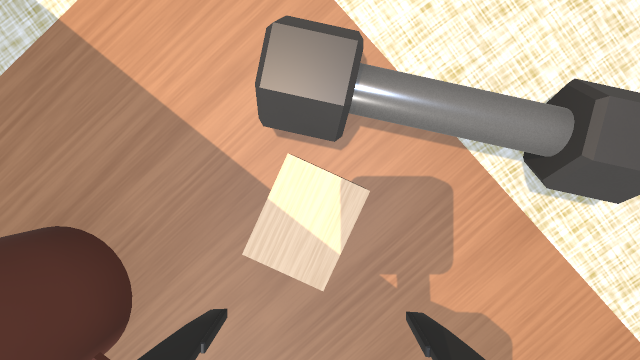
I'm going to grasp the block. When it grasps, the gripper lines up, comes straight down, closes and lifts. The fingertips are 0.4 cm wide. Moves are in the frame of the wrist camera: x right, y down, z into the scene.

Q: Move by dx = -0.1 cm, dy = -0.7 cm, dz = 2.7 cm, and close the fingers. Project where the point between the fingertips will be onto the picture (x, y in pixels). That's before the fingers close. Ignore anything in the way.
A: (314, 279)

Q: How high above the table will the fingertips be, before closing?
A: 1.1 cm

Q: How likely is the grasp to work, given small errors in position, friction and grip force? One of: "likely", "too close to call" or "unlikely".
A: unlikely

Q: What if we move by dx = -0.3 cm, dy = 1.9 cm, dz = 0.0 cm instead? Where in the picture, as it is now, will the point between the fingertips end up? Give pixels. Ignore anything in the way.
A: (311, 356)

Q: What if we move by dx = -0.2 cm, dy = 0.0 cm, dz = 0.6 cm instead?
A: (313, 309)

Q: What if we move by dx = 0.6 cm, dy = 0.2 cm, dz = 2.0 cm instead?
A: (329, 302)
